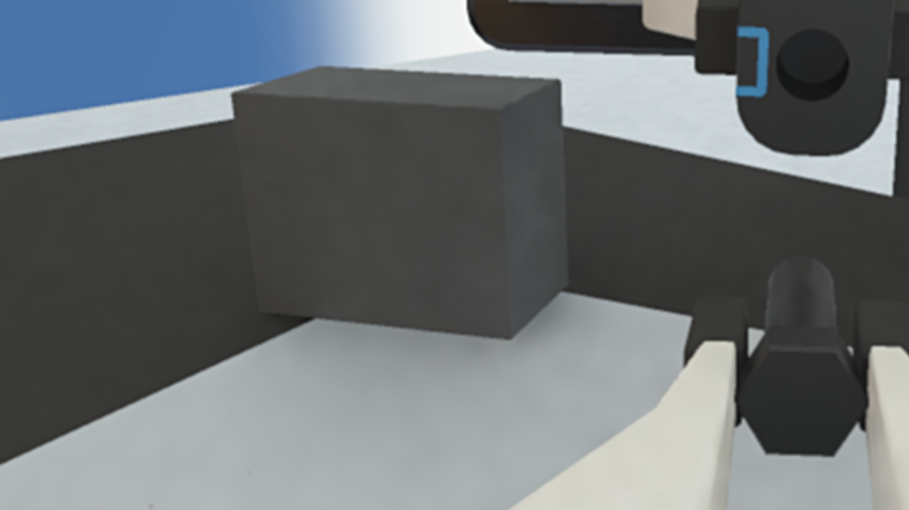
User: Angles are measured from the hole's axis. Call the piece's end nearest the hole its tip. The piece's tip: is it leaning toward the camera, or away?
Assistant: away

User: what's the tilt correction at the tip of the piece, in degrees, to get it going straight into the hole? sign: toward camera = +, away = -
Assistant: +4.8°

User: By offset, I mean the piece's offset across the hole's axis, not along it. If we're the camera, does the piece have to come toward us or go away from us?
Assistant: toward us

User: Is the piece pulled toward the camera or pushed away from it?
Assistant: pushed

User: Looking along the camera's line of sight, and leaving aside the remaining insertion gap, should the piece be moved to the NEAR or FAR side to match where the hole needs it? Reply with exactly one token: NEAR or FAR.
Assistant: NEAR
